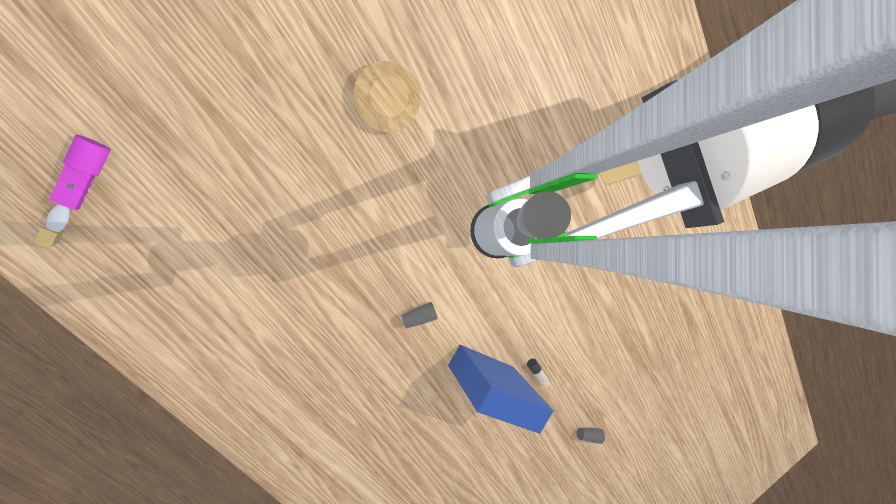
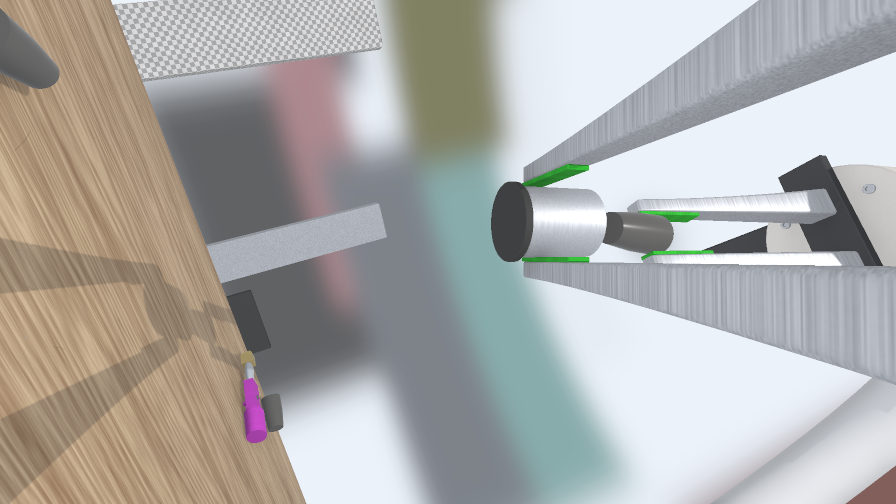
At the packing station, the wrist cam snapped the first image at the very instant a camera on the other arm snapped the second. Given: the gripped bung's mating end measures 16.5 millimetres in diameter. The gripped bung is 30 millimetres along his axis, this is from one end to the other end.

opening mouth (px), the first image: (521, 227)
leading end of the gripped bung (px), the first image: (531, 220)
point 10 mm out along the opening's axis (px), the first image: (530, 225)
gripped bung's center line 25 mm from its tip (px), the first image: (544, 216)
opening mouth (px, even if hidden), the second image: (584, 223)
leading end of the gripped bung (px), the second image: (609, 227)
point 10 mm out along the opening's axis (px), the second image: (606, 223)
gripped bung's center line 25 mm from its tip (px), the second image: (647, 234)
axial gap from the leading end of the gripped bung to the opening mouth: 10.9 mm
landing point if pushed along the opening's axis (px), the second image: (586, 227)
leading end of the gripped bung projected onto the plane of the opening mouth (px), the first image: (521, 222)

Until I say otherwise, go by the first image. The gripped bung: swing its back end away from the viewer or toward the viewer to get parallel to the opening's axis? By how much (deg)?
away, 14 deg

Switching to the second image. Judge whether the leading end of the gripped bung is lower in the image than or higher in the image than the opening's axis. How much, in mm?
lower, 1.7 mm

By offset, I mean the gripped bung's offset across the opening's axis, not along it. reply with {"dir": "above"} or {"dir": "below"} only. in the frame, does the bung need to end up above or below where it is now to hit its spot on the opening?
{"dir": "above"}
